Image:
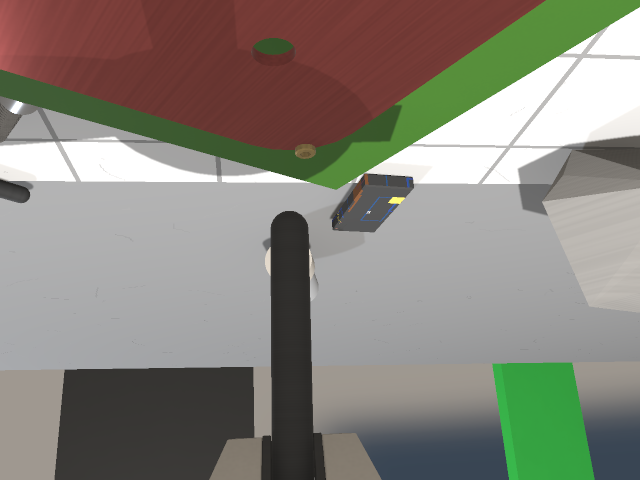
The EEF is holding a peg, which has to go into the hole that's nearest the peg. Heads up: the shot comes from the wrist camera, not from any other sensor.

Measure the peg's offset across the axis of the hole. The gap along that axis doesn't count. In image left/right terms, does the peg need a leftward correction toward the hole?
Yes
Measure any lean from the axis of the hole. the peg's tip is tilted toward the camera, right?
yes
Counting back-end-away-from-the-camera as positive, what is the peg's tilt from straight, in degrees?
5 degrees
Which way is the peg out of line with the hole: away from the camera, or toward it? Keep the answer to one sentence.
It is out of line away from the camera.
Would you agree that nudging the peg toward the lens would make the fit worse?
No
